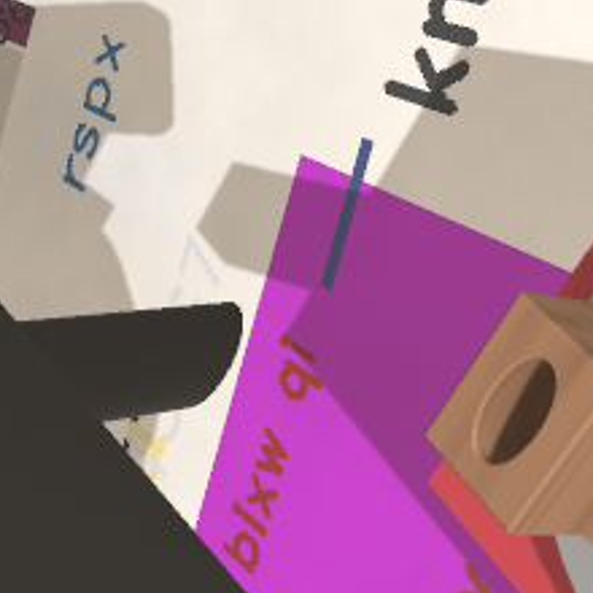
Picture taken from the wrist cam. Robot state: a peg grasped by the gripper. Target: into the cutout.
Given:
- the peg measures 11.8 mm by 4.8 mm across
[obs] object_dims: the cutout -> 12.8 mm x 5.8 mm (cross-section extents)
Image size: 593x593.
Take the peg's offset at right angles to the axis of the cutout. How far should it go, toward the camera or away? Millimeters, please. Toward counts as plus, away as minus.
+3 mm

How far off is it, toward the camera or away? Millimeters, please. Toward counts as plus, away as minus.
-3 mm

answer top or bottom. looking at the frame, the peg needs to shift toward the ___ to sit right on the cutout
bottom

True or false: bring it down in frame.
True

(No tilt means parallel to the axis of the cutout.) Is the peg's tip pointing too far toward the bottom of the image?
No

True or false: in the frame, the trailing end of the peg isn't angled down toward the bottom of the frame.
False

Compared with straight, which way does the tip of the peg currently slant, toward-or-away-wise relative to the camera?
Away from the camera

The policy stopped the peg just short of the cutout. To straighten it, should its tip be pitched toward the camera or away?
Its tip should be pitched toward the camera.

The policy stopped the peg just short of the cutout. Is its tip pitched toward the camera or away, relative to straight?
Its tip is pitched away from the camera.
